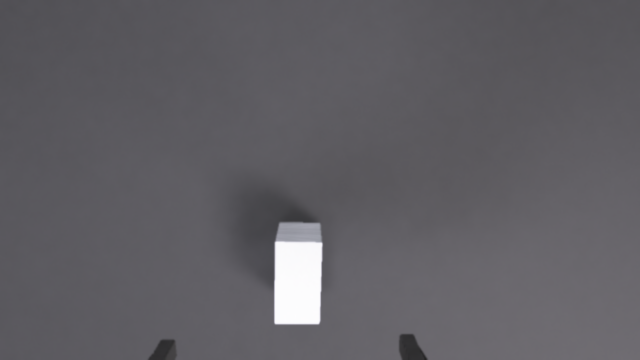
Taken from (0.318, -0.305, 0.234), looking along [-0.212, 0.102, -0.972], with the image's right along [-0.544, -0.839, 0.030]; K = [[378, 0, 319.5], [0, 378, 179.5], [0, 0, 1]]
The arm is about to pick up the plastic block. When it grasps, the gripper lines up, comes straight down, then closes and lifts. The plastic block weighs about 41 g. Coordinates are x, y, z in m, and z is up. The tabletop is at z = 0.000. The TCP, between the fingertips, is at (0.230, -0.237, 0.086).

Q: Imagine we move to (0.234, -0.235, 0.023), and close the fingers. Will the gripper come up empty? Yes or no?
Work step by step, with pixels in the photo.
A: Open fingertips: (205, 275) and (368, 272)
Their height above the table: 0.023 m
Way in: clear.
The fingers overlap it by 0.010 m from their tips.
Width at the pads: 0.026 m
Once gripped, the pads press on it head-on.
Weight: about 41 g
Center of mass: (298, 270), 0.002 m horizontally from the middle of where it's gripped
The pads can hold that.
Answer: No

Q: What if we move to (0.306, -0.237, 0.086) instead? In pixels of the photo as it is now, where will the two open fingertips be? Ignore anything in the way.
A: (58, 212) and (306, 209)

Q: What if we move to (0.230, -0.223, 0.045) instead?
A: (182, 309) and (360, 306)

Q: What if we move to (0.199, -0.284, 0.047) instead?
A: (304, 297) and (482, 294)

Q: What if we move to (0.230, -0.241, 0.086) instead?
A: (184, 342) and (407, 337)

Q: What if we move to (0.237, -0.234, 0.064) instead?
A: (178, 310) and (377, 306)
